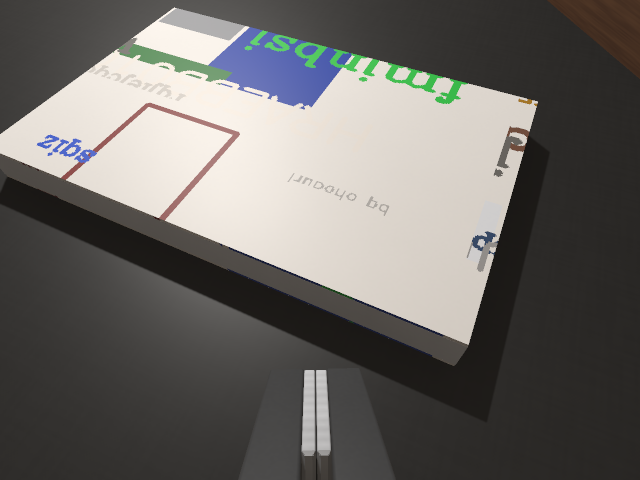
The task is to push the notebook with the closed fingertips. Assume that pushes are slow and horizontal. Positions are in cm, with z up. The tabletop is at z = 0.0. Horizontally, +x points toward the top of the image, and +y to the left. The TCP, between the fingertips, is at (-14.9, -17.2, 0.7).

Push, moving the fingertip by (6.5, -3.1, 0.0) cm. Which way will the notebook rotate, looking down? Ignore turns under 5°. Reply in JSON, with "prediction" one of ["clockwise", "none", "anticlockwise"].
{"prediction": "anticlockwise"}
